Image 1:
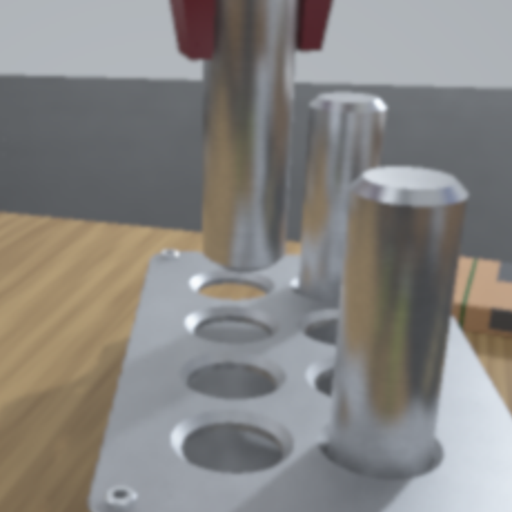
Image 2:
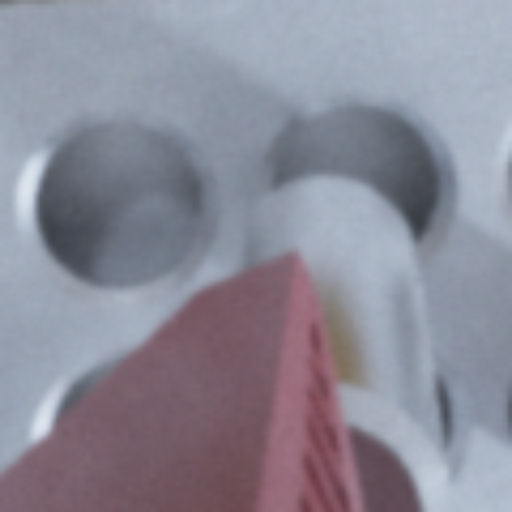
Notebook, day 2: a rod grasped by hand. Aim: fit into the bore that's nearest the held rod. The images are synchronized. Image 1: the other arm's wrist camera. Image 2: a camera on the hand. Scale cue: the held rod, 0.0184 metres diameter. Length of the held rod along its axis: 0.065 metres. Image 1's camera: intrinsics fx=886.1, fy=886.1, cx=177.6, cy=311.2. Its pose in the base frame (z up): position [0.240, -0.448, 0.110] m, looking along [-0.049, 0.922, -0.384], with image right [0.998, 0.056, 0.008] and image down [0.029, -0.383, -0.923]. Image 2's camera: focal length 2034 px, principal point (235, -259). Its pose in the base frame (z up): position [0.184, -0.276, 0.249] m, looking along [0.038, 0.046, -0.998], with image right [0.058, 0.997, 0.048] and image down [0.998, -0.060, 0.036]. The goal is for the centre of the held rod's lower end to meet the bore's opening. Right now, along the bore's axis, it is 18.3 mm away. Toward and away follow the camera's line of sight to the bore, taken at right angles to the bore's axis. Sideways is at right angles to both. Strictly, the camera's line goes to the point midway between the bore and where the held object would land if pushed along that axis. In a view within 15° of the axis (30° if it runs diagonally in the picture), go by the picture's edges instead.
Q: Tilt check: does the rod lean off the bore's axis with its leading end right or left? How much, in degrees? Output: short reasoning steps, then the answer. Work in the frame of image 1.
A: Leading end at (243, 258)
50 mm back along its center line: (249, 26)
If it were straight, that would be at (252, 23)
The difference has a component of 3.2 px left
At about 5.04 px/mm, that's 3.2 / 5.04 = 0.6 mm
Its back end leans asin(0.6 / 50) = 1° that way, so its leading end points right
So: 1 degree right
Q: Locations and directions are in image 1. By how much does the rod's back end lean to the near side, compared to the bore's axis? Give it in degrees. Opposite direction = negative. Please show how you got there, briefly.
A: If it were straight, the rod would be seen about 71° from end-on
It's seen about 65° from end-on
Its back end leans 71 - 65 = 6° to the near side, so its leading end points to the far side
So: +6
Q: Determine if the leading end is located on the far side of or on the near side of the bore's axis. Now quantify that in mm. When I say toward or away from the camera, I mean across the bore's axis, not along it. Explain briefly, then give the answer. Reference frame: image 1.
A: Image 1: leading end at (243, 258), bore at (232, 324)
Image 2: leading end at (326, 261), bore at (358, 192)
Let g be the gap along the axis, d the offset away from image 1's camera, and s the offset to the right in image 1
s ≈ 2.0 mm
In image 1 it looks 14.7 mm out along the axis: 0.92 g + 0.4 d = 14.7
In image 2 it looks -5.7 mm across the axis (right is positive): 0.94 d - 0.35 s = -5.7
Solving: g = 18.3 mm, d = -5.3 mm
So: 5.3 mm to the near side
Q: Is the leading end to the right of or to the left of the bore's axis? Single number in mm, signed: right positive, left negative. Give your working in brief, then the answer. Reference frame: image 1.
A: Leading end at (243, 258), bore at (232, 324)
Gap along the axis ≈ 18.3 mm
Pushed straight in, it lands at (240, 333)
Its miss has a component of 8.7 px right
Scale that way ≈ 4.29 px/mm
Offset = 8.7 / 4.29 = 2.0 mm
So: +2.0
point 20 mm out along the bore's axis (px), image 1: (235, 243)
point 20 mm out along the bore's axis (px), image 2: (379, 243)
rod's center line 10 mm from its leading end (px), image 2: (325, 290)
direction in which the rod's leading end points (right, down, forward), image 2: [0.05, -0.03, 1.00]
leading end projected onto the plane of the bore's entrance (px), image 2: (310, 213)
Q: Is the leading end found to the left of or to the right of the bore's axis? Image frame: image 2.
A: left
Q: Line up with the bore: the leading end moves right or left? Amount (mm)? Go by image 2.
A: 5.7 mm right
